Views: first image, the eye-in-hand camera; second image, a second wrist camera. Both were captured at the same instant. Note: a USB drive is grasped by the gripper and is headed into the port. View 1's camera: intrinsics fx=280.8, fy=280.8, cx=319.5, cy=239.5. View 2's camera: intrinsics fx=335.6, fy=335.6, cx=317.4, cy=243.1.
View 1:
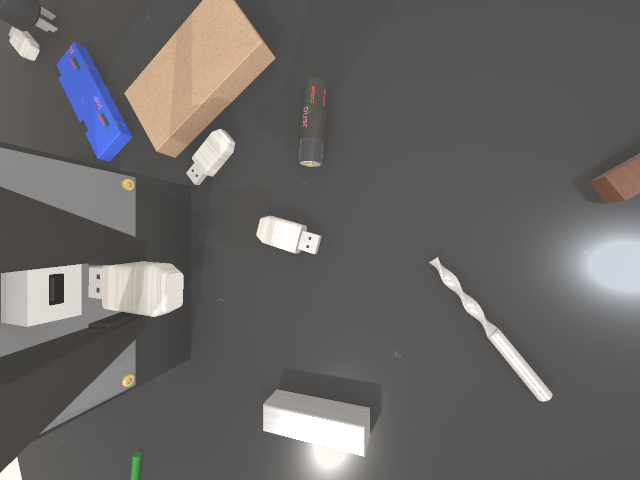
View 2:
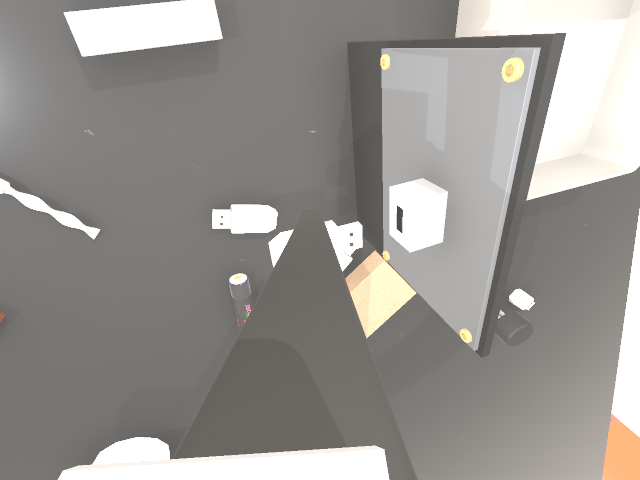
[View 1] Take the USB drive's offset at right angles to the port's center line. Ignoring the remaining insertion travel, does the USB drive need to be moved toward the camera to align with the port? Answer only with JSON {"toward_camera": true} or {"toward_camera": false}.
{"toward_camera": true}

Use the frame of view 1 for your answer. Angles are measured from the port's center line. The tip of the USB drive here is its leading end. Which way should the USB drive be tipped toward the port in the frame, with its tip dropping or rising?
dropping

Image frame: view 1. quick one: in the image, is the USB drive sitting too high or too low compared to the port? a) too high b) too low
a

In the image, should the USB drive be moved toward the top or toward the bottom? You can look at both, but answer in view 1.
Bottom

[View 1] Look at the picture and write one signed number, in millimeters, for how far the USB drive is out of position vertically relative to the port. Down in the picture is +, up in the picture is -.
-4.3 mm
